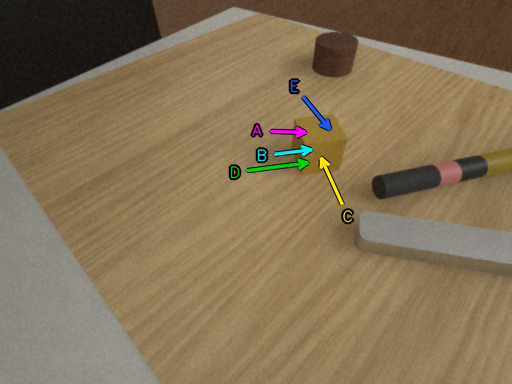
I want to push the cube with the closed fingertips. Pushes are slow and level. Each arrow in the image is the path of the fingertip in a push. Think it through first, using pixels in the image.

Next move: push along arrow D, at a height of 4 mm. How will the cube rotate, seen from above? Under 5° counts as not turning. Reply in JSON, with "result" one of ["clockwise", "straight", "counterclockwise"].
Center of mass: (317, 144)
Path: (248, 170) to (307, 162)
Looking along the push, its line passes 7 mm right of the center of mass.
Pushing on the right turns it counterclockwise.
Answer: {"result": "counterclockwise"}
